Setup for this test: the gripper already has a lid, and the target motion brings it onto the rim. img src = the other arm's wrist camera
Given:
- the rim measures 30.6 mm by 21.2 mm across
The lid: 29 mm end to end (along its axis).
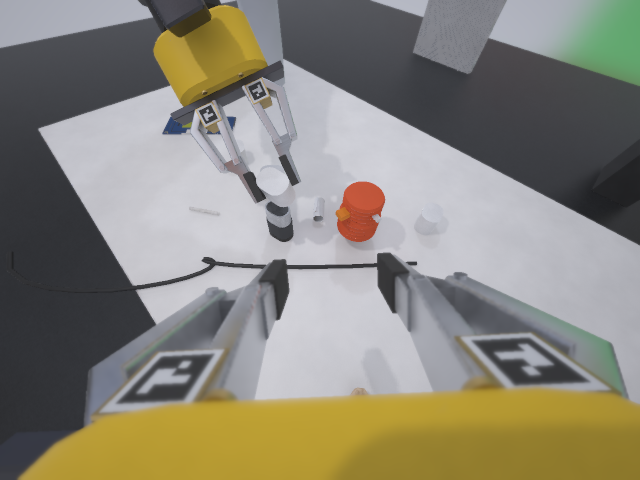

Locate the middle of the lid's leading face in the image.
(280, 194)

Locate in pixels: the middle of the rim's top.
(277, 208)

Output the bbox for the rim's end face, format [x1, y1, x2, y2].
[264, 199, 290, 217]

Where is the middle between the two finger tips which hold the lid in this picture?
(278, 192)

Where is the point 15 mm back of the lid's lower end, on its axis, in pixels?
(276, 187)

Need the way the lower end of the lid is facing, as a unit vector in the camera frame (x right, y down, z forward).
[0.13, 0.26, 0.96]

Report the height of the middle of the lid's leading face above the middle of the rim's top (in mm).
22.5

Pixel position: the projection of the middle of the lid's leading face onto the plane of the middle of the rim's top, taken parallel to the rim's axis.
(282, 207)

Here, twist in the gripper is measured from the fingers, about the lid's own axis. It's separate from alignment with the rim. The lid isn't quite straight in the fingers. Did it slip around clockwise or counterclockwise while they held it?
It slipped around counterclockwise, 30 degrees.

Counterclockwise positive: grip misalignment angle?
+30°

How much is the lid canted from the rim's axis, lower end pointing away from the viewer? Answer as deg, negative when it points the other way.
16

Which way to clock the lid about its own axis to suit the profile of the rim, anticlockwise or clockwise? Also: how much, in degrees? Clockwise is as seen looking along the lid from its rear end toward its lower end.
3° anticlockwise

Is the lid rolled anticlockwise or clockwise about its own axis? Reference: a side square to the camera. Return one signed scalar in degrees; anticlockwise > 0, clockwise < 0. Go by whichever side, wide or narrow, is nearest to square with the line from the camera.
22

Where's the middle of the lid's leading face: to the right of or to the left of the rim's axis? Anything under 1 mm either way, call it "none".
right

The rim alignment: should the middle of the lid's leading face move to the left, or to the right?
left
